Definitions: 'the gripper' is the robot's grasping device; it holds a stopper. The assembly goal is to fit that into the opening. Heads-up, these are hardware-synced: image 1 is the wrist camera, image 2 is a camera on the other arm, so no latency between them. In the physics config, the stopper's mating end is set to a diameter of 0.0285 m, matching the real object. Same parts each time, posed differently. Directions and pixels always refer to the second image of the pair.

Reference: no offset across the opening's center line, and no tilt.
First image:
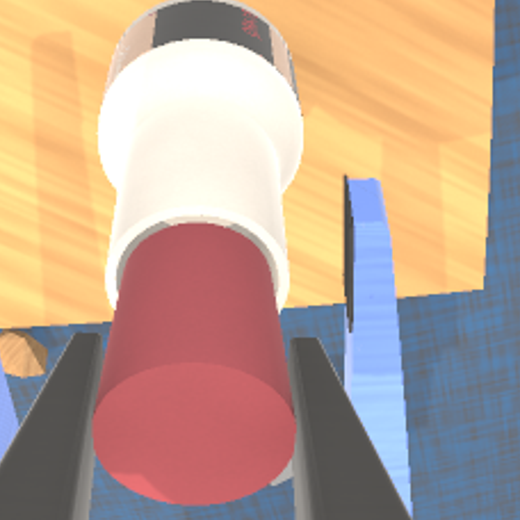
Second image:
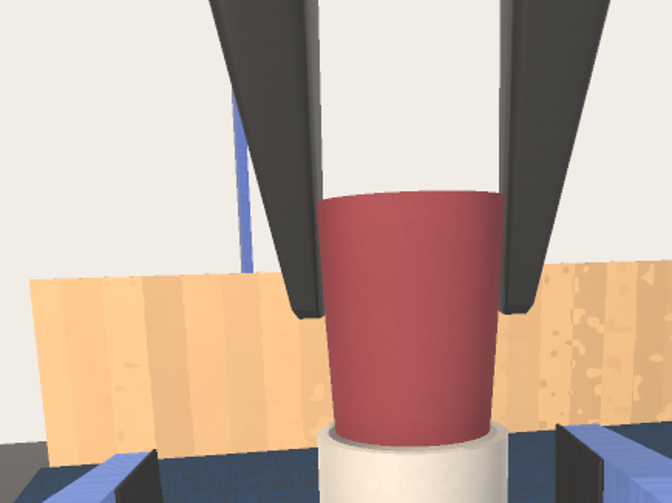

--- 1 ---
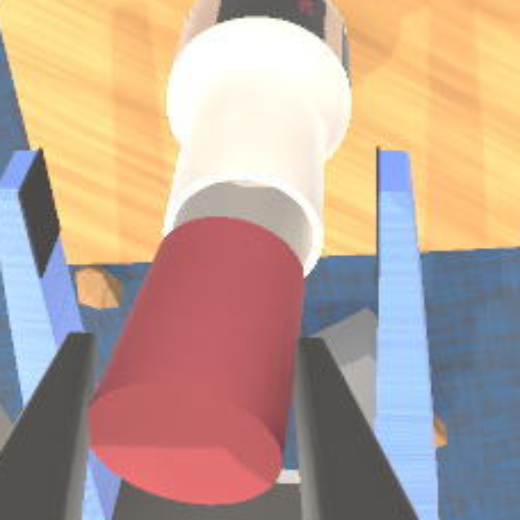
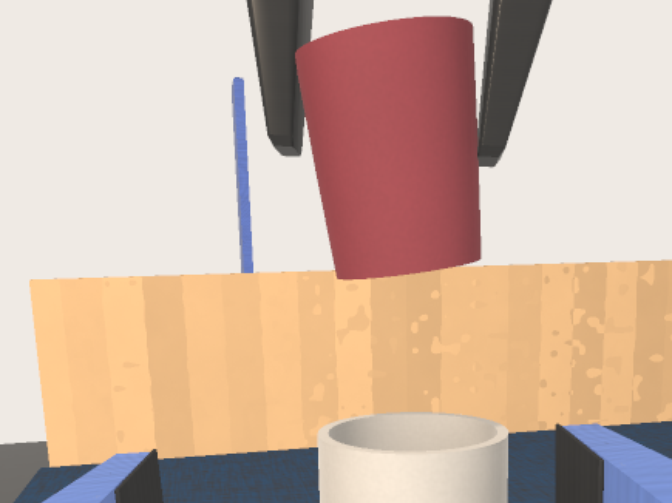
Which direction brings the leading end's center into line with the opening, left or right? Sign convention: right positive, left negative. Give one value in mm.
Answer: +0.4
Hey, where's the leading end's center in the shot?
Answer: x=408, y=267
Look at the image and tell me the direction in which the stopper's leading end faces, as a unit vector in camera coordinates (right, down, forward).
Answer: [0.14, 0.96, 0.26]
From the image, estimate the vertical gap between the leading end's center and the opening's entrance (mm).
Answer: 27.3

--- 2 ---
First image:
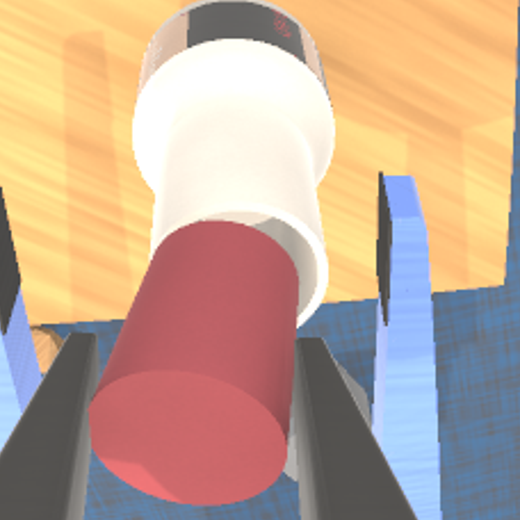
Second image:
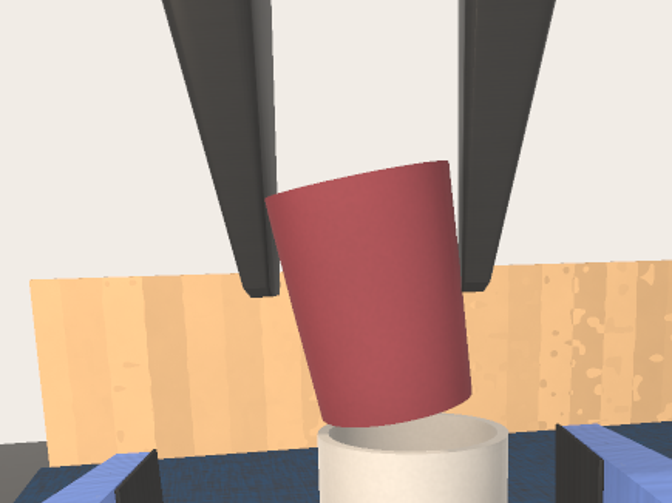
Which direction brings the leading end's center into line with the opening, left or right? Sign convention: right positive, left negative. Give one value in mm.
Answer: +2.6
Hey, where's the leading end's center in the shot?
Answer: x=396, y=403
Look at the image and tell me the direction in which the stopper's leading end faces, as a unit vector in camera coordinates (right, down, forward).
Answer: [0.19, 0.95, 0.24]
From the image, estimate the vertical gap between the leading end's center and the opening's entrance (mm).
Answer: 4.3
